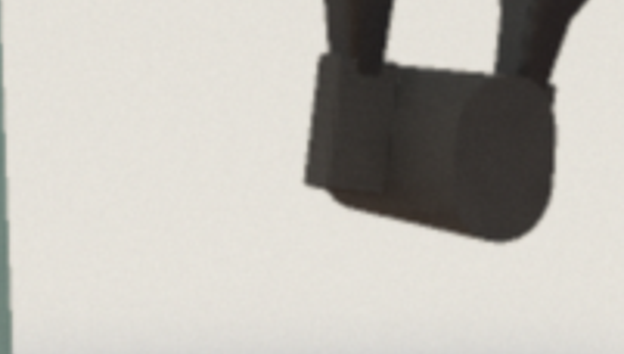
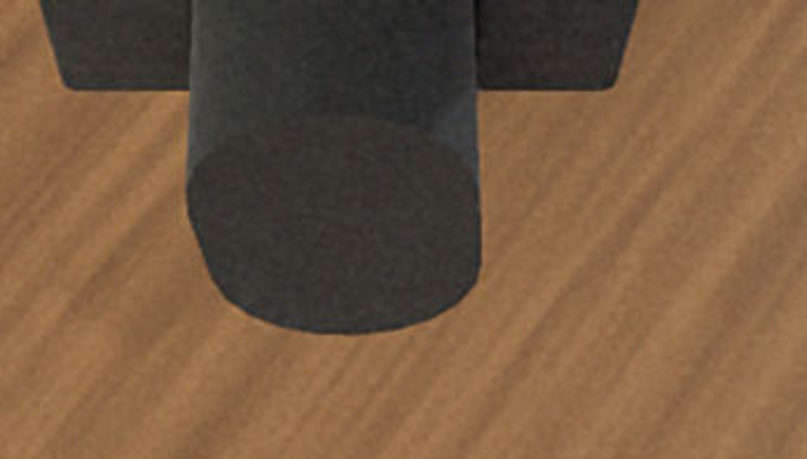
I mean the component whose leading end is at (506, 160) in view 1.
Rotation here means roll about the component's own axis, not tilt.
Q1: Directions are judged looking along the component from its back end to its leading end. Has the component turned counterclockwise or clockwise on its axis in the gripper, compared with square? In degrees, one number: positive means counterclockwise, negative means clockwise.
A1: -6
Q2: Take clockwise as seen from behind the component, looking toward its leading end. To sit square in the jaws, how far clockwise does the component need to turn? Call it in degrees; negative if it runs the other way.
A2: -6
